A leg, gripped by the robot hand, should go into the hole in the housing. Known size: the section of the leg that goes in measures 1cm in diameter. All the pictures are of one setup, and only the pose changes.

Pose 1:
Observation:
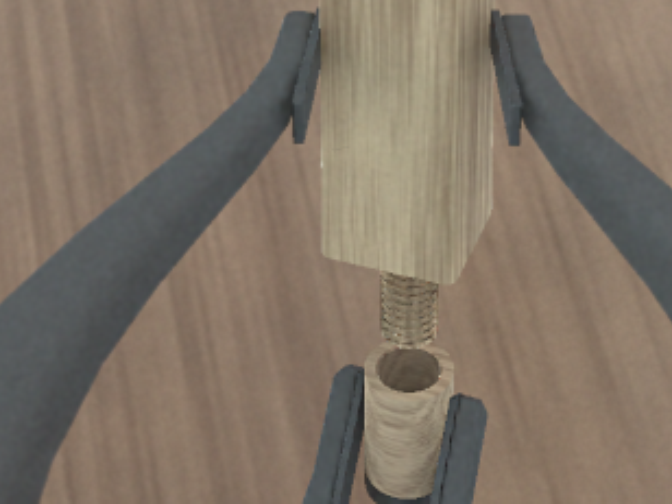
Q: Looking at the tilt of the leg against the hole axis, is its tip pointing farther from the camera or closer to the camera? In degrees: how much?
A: 1 degree farther
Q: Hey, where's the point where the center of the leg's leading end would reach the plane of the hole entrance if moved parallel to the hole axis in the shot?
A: (408, 360)

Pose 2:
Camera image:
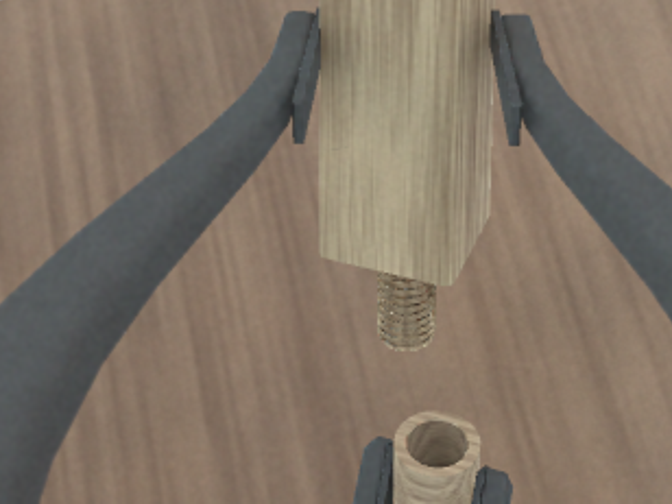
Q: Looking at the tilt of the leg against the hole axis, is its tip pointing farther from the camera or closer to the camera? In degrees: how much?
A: 1 degree farther
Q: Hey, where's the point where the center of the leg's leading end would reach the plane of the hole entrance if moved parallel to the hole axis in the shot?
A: (404, 442)

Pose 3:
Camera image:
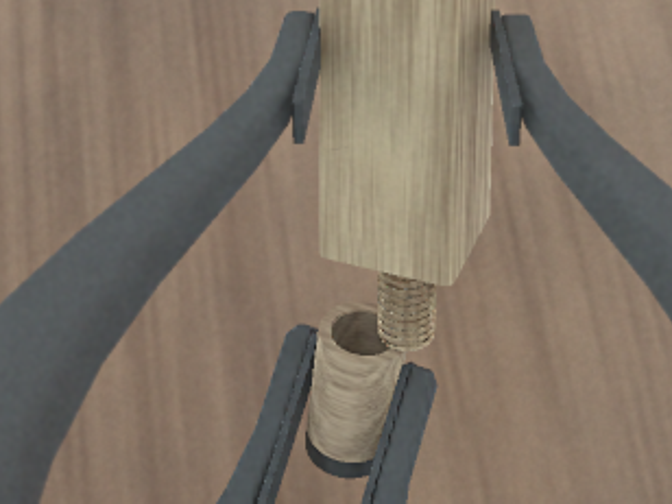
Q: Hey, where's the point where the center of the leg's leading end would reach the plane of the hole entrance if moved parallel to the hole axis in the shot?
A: (405, 336)

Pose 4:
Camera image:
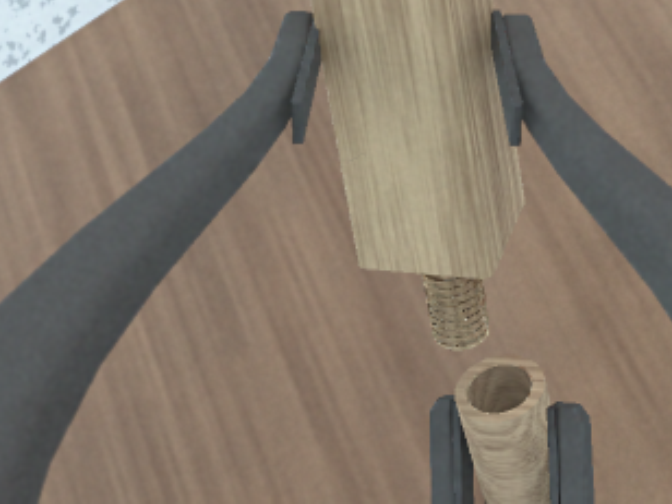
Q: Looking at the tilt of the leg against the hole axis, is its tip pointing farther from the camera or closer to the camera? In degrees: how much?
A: 1 degree farther
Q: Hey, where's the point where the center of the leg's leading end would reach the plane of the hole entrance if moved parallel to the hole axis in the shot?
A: (473, 373)

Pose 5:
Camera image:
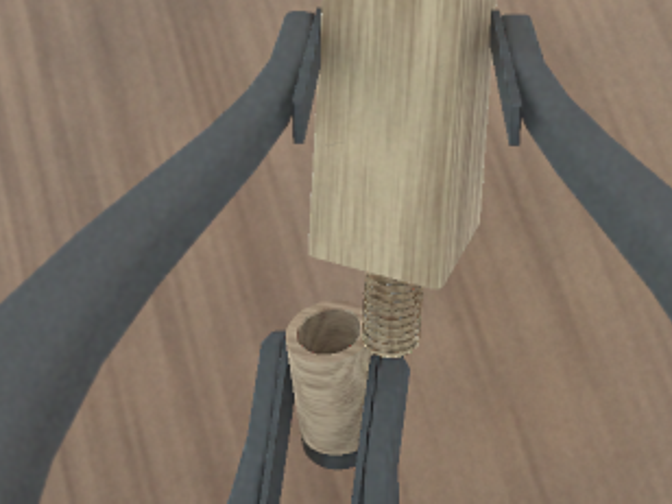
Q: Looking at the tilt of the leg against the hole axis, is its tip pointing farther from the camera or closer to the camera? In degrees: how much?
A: 4 degrees closer
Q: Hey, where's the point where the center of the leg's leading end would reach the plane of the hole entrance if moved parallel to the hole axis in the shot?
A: (391, 351)

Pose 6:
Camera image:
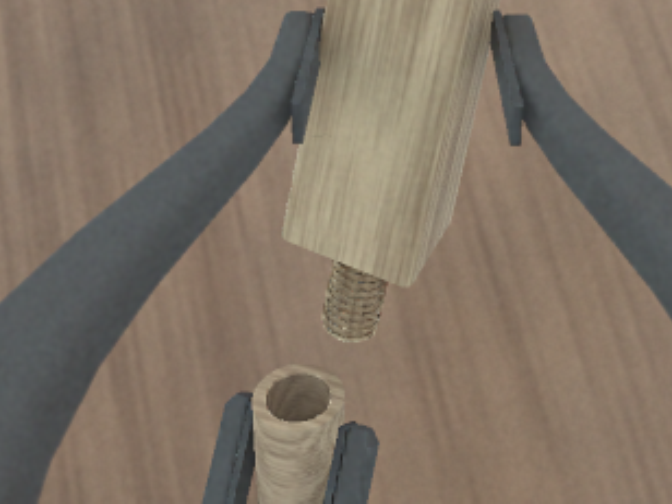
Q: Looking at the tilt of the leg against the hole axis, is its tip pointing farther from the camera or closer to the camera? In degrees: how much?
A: 2 degrees farther
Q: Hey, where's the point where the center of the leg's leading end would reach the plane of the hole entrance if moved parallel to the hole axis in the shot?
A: (350, 369)

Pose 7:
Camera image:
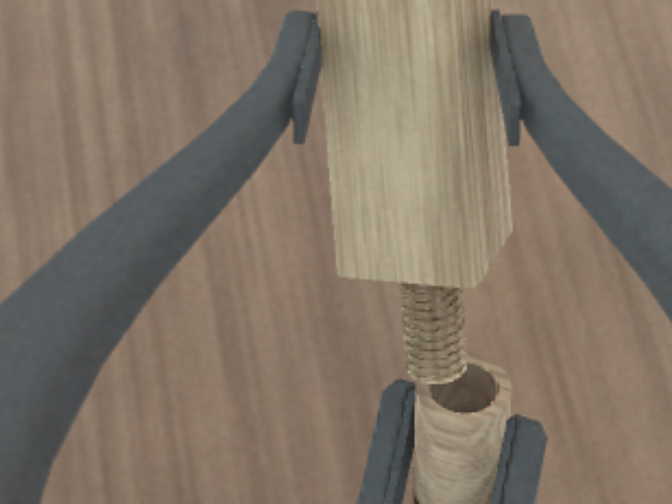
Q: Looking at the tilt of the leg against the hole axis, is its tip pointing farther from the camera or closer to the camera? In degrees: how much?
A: 11 degrees closer
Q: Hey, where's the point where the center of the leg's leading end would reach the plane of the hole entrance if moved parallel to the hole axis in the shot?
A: (437, 384)

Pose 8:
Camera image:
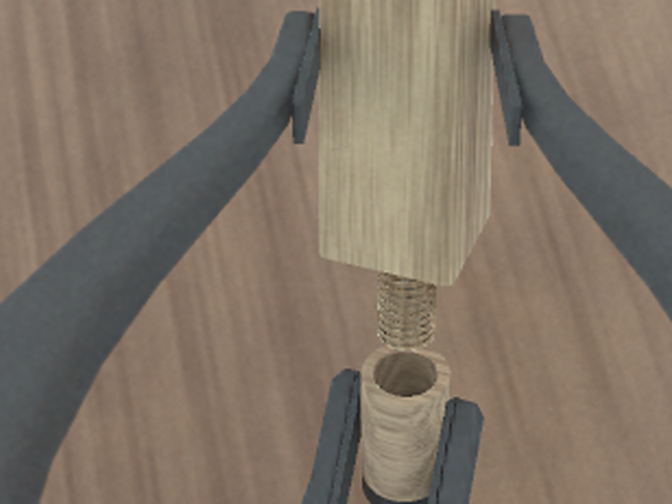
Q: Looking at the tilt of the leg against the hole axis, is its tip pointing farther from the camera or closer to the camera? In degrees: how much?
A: 0 degrees
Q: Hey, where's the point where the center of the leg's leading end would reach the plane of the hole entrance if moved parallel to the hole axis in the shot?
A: (405, 372)
